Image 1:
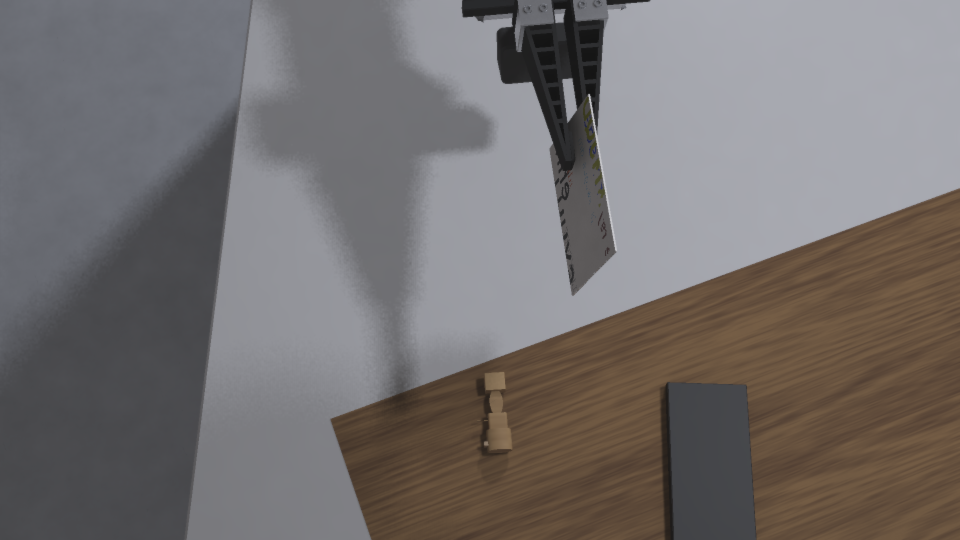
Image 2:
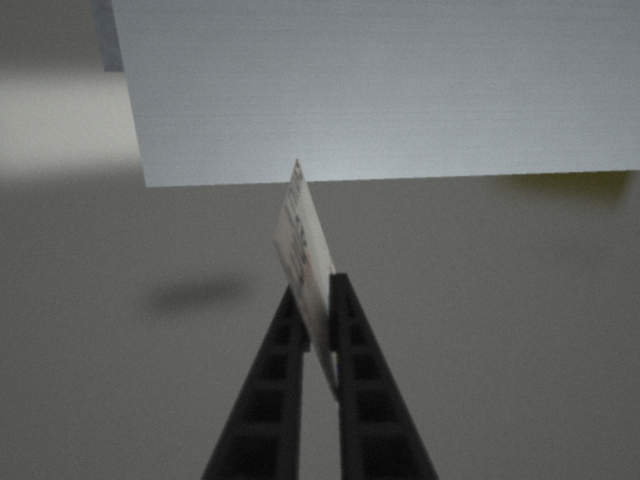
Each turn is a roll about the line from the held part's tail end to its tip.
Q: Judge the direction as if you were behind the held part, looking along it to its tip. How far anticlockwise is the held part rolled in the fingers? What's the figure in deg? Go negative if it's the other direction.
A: 17.2

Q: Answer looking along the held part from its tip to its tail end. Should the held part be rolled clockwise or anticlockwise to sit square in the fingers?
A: anticlockwise

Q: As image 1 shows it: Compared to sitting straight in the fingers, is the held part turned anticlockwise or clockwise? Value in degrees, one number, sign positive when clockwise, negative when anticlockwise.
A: 17.2

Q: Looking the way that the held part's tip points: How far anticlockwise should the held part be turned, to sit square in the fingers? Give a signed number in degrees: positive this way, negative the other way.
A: -17.2

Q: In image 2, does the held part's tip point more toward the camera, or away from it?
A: away
